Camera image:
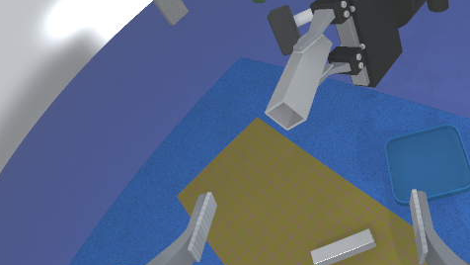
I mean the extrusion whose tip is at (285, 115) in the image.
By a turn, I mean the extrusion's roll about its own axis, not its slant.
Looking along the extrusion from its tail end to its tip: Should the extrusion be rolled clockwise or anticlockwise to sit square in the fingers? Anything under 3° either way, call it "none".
Anticlockwise
